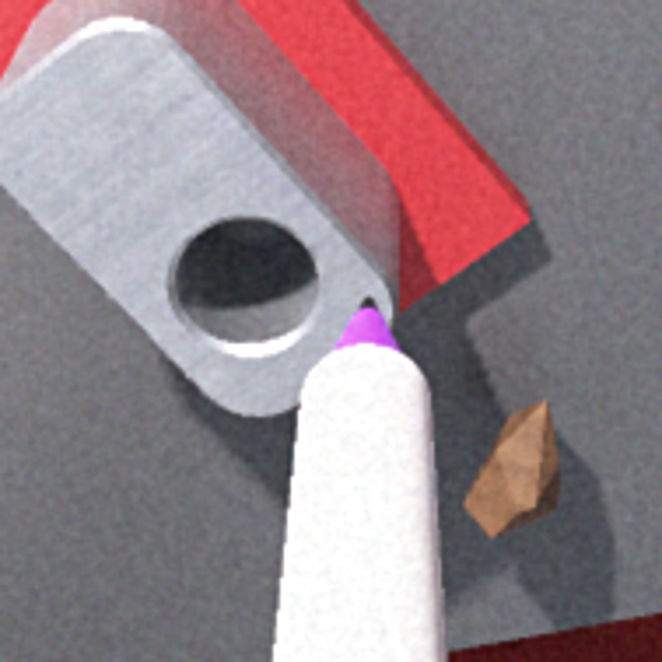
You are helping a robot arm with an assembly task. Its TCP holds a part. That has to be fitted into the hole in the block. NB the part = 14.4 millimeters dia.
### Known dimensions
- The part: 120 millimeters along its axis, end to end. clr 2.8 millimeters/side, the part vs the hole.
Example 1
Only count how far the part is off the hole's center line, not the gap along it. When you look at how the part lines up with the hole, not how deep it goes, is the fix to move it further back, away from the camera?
Yes
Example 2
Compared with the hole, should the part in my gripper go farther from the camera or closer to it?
It should go farther from the camera.
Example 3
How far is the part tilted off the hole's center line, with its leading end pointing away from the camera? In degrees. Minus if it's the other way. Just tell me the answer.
7.4
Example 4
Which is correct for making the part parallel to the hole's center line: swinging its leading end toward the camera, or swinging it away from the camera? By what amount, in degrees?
Toward, 7.4°
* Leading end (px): (368, 301)
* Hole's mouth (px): (246, 286)
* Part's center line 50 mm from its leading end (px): (364, 483)
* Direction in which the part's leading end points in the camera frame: [-0.03, -0.27, 0.96]
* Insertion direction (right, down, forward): [-0.03, -0.39, 0.92]
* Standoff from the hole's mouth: 20 mm
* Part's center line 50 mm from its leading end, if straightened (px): (363, 538)
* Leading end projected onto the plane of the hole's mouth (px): (370, 230)
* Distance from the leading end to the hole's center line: 19 mm
